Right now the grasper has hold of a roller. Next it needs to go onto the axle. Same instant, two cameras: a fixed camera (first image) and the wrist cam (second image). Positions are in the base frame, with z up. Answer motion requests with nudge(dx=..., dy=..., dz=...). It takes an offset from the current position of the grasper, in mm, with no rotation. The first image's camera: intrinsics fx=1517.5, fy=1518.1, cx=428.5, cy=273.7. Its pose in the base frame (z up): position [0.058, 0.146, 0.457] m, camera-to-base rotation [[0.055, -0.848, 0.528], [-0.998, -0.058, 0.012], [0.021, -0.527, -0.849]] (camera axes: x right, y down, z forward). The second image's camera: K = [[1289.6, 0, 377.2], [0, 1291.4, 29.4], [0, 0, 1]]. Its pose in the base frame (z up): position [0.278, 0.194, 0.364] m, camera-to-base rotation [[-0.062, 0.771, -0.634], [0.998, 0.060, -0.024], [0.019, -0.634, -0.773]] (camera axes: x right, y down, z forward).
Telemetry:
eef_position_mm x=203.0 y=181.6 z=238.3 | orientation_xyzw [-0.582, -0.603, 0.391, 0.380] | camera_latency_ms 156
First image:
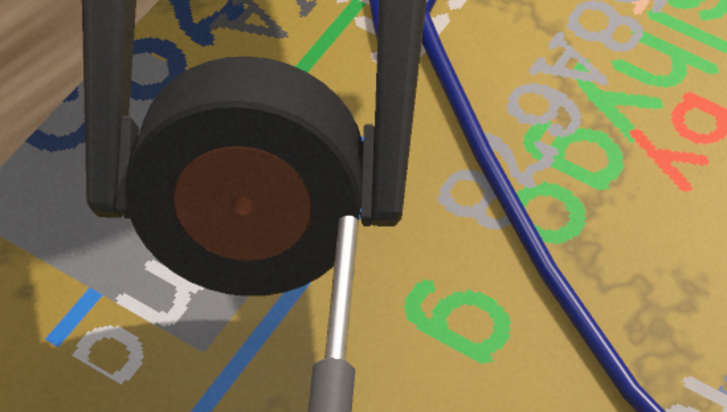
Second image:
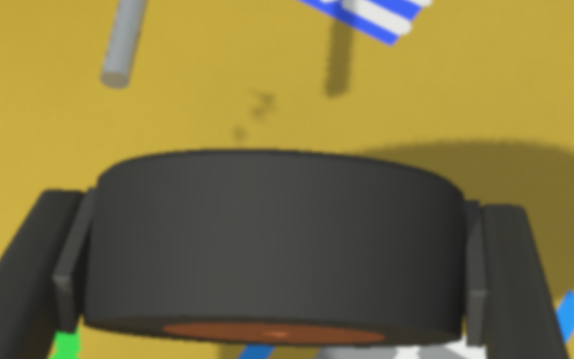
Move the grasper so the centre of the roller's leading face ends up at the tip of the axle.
nudge(dx=-7.2, dy=-18.9, dz=7.8)

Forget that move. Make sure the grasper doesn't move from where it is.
nudge(dx=0.0, dy=0.0, dz=0.0)
